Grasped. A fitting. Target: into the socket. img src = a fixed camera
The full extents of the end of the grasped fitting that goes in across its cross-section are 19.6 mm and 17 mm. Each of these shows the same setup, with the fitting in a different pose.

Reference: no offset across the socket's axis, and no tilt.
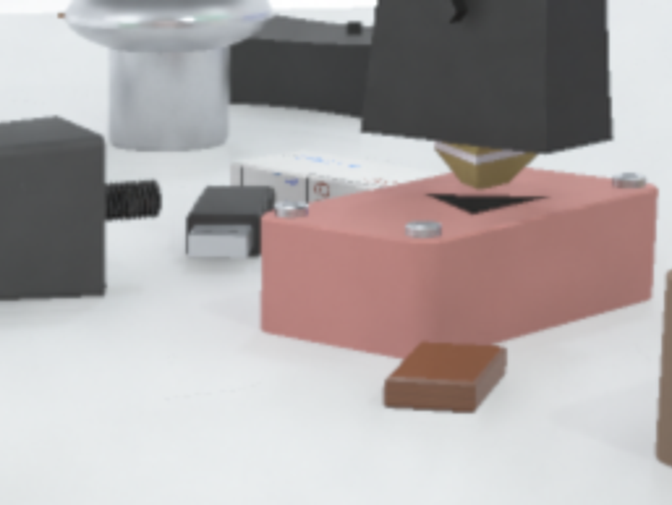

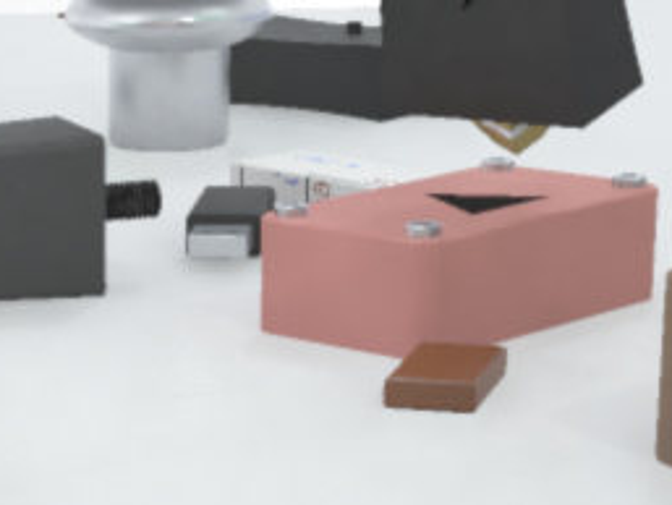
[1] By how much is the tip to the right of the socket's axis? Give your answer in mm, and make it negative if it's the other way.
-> +6

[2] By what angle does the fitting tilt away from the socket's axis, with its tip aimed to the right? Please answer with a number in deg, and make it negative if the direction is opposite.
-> +9
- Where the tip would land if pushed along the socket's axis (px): x=515, y=204
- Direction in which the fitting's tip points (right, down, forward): [0.24, 0.85, 0.48]

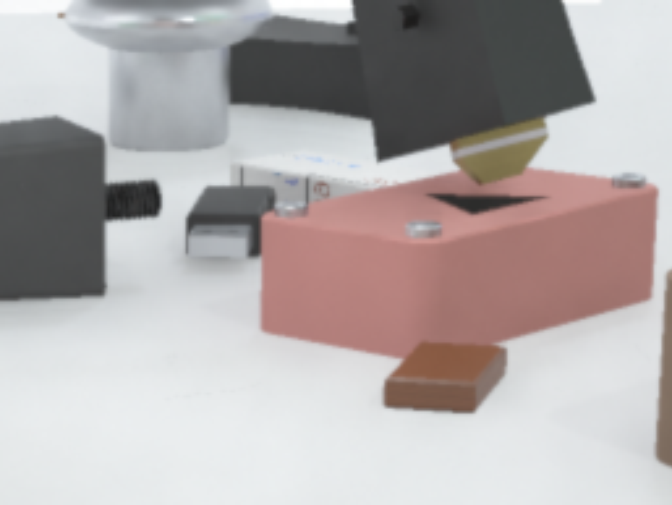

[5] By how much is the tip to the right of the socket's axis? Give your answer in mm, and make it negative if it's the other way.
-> +2

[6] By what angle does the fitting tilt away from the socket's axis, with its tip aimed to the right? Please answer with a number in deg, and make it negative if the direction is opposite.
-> +15
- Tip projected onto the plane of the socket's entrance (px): x=494, y=199
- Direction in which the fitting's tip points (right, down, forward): [0.25, 0.96, 0.10]

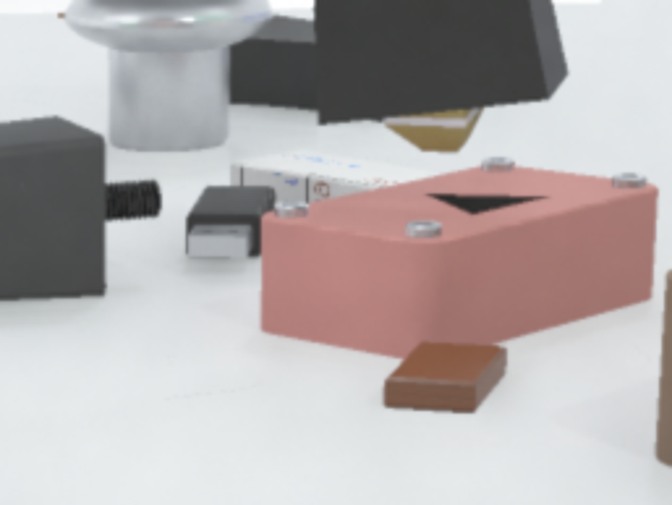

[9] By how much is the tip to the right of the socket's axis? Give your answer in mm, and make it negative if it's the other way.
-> -6

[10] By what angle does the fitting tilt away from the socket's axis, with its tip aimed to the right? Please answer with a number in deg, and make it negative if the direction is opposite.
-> +9
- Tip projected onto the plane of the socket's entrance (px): x=447, y=205
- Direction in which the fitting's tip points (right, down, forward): [0.19, 0.92, 0.35]

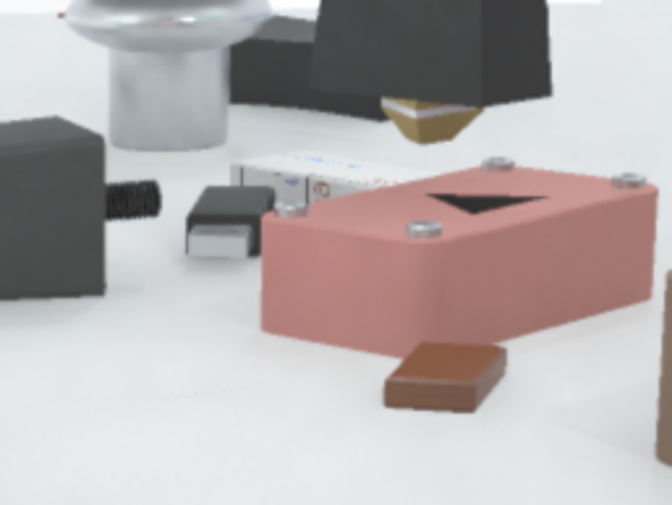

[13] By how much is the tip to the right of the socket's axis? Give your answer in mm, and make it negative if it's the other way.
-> -11

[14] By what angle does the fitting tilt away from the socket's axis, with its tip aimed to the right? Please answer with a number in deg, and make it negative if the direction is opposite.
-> 0
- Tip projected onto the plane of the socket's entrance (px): x=424, y=193
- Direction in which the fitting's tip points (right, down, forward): [0.03, 0.95, 0.31]

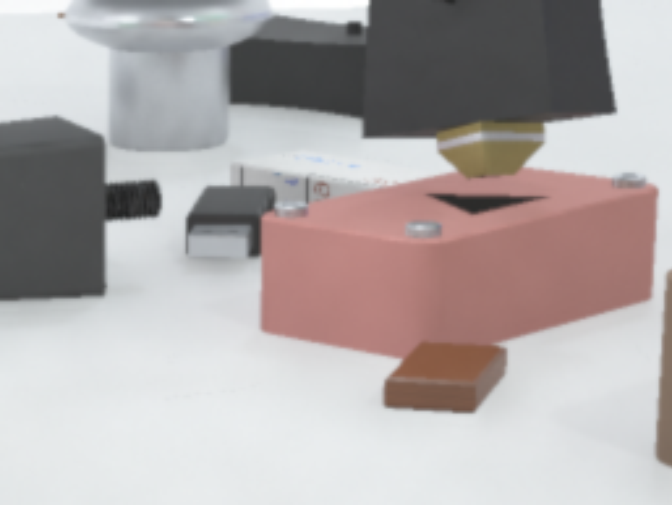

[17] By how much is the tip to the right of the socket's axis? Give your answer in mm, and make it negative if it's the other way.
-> +1

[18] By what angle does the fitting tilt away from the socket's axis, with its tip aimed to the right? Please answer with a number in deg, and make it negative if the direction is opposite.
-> +5
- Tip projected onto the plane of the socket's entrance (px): x=488, y=203
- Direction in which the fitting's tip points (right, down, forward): [0.07, 0.99, 0.09]

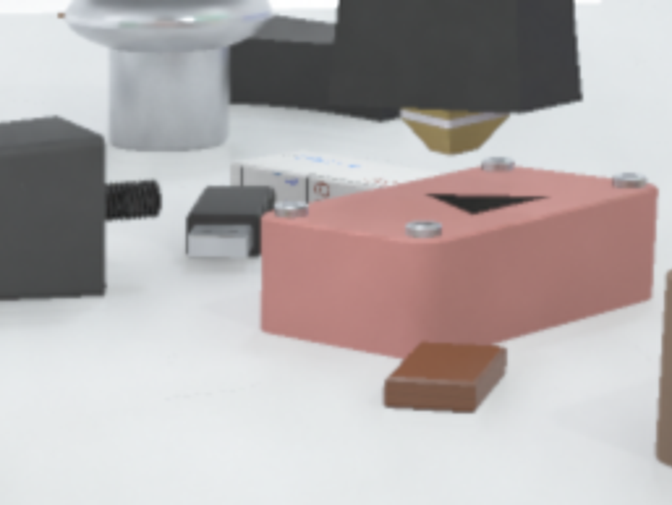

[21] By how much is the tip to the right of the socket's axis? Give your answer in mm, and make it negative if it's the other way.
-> -6

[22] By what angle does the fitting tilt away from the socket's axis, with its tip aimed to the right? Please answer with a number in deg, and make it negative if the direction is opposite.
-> +2
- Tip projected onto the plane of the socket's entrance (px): x=451, y=201
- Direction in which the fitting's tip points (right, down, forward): [0.05, 0.95, 0.30]

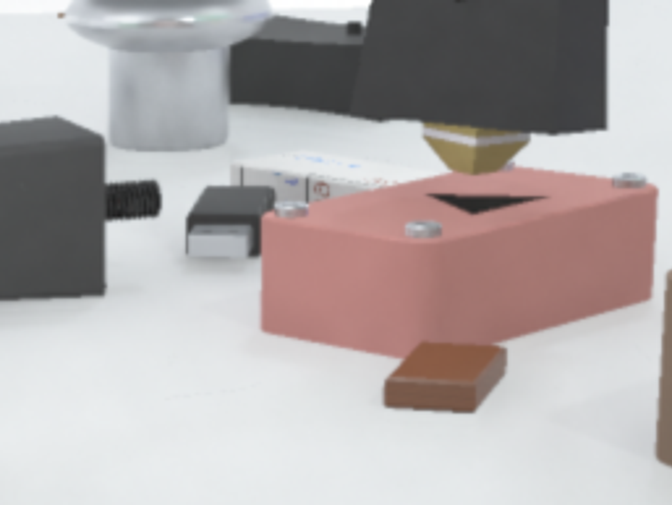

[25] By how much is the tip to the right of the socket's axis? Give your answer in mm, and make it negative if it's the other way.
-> -2

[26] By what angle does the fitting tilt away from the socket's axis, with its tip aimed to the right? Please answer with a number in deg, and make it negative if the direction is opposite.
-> -3
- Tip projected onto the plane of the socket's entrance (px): x=471, y=205
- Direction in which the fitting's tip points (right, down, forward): [-0.03, 0.96, 0.27]
